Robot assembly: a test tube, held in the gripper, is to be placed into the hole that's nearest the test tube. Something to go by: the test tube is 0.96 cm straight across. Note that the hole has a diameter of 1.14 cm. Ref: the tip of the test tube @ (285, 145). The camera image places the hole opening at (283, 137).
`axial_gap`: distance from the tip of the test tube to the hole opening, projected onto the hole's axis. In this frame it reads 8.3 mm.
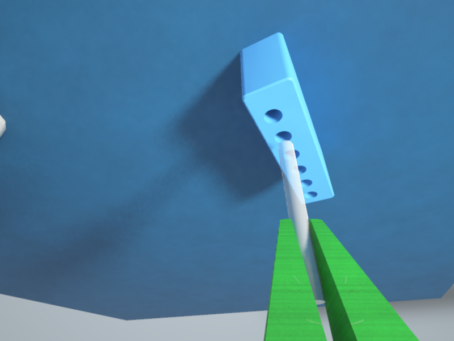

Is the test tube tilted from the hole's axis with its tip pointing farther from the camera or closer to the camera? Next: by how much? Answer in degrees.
Farther, 1°

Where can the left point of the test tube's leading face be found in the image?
(278, 146)

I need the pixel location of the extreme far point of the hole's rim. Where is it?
(284, 142)

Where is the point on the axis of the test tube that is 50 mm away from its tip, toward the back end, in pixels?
(297, 214)

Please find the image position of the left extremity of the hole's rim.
(274, 138)

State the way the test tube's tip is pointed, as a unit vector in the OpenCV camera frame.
[0.00, -0.79, 0.62]

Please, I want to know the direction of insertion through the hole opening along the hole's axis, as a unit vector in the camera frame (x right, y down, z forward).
[0.01, -0.80, 0.61]

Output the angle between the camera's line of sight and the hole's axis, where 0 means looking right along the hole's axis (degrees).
47°

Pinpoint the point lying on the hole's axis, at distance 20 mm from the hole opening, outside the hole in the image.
(287, 160)

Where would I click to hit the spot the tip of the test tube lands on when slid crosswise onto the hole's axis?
(284, 146)

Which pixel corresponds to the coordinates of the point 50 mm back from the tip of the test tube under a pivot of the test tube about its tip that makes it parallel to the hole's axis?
(297, 215)

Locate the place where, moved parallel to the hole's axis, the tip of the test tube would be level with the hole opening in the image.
(283, 135)
